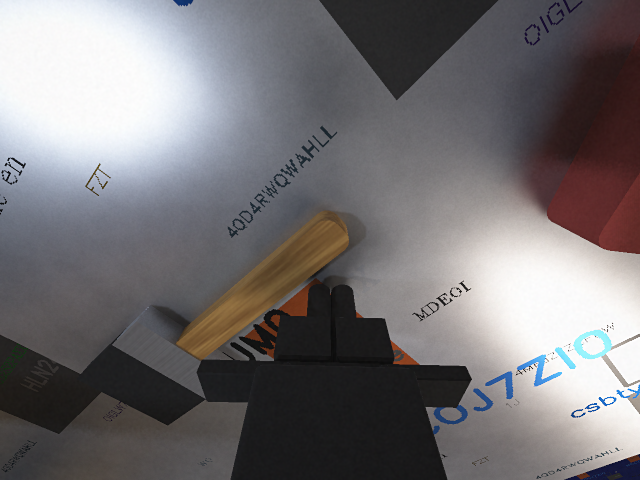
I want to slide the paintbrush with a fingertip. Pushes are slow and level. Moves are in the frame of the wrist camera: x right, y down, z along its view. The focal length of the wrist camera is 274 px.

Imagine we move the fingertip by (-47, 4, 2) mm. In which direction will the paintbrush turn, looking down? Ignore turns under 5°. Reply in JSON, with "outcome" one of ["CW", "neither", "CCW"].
{"outcome": "CCW"}

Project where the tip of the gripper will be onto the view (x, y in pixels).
(242, 304)

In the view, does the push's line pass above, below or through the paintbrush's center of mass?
Above it
